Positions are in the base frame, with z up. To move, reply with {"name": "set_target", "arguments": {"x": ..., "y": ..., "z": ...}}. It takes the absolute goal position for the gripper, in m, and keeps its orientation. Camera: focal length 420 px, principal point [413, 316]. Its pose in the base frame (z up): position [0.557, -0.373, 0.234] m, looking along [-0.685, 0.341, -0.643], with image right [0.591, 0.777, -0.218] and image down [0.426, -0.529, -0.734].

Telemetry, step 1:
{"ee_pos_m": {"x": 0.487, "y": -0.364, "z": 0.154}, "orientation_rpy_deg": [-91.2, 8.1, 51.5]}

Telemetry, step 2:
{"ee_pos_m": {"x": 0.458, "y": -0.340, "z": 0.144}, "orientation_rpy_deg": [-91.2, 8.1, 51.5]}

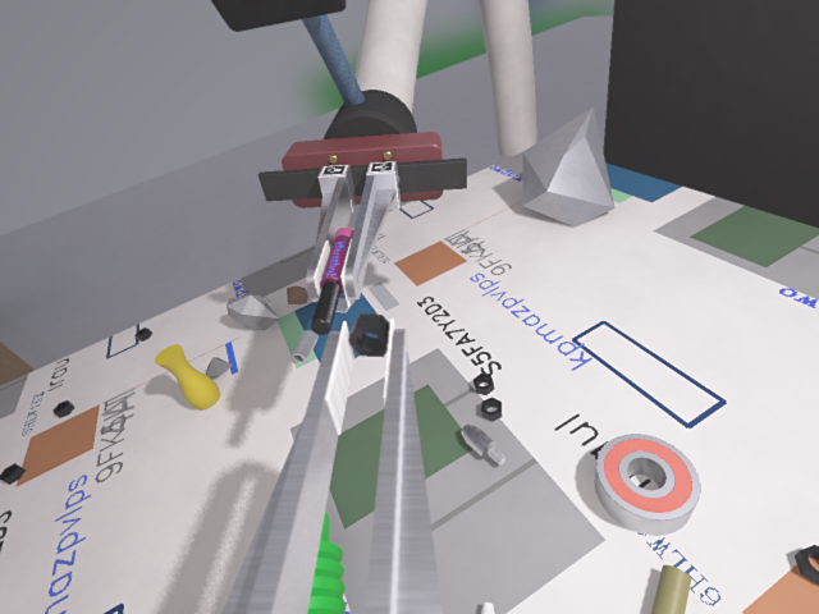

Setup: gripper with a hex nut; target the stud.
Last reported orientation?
[-91.2, 8.1, 51.5]

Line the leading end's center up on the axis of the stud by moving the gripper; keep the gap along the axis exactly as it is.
{"name": "set_target", "arguments": {"x": 0.442, "y": -0.360, "z": 0.135}}
